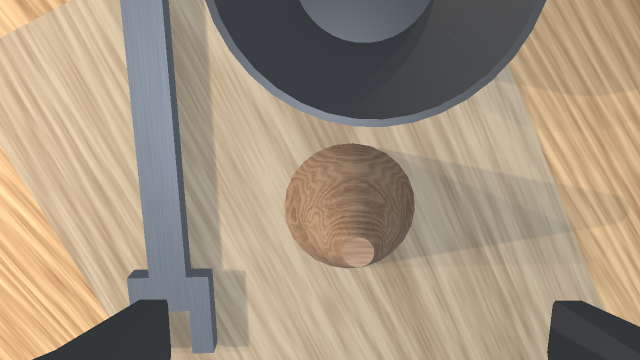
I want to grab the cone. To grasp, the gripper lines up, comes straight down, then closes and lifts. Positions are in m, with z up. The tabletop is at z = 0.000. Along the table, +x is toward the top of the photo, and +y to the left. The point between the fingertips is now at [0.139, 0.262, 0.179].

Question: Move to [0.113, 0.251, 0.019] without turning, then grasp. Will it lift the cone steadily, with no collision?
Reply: Yes

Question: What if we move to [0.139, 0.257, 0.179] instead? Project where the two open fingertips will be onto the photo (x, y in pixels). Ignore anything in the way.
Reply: [193, 327] and [574, 328]

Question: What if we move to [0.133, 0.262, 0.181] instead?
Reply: [169, 353] and [549, 354]

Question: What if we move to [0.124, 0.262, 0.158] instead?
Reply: [193, 336] and [512, 337]
